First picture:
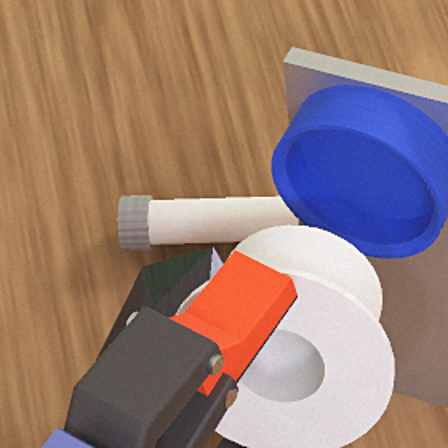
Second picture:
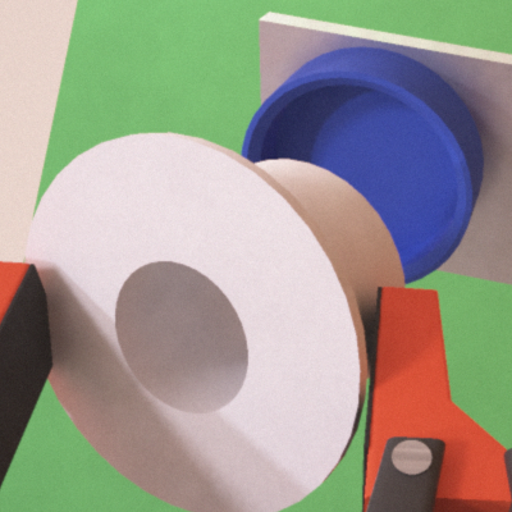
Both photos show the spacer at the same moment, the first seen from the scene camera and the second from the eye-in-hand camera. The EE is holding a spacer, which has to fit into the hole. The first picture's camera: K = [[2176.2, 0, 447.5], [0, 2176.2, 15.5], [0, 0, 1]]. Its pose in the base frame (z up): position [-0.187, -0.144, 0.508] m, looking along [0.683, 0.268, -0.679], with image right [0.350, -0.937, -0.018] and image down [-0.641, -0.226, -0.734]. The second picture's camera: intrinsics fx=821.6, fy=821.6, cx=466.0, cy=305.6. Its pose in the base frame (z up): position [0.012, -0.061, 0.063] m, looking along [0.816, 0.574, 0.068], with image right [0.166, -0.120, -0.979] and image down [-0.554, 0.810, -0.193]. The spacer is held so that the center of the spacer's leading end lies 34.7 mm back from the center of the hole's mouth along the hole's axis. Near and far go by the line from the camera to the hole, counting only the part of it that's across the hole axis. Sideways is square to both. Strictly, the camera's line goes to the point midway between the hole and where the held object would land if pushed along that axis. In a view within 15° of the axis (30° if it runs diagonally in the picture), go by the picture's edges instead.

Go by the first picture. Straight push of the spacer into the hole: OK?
No. Tilt the spacer's tail end 7° left and 17° farther from the camera, pivoting on its leading end. Then guide it straight in.
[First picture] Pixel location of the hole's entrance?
(355, 193)
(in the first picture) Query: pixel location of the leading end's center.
(301, 292)
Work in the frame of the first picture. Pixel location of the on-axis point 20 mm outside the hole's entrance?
(325, 249)
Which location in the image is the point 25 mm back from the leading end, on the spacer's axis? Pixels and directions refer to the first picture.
(282, 356)
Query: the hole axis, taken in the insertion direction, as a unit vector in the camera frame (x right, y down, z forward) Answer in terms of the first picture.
[0.35, -0.64, 0.68]
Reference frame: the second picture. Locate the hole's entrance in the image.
(355, 188)
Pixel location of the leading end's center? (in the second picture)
(295, 281)
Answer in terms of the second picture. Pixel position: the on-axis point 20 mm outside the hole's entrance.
(323, 237)
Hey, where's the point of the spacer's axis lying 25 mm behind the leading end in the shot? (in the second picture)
(196, 330)
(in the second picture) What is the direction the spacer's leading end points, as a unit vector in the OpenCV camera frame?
[0.35, -0.30, 0.89]
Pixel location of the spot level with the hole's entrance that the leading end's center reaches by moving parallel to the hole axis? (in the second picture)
(354, 188)
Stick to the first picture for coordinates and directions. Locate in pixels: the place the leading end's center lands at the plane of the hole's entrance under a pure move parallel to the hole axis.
(355, 193)
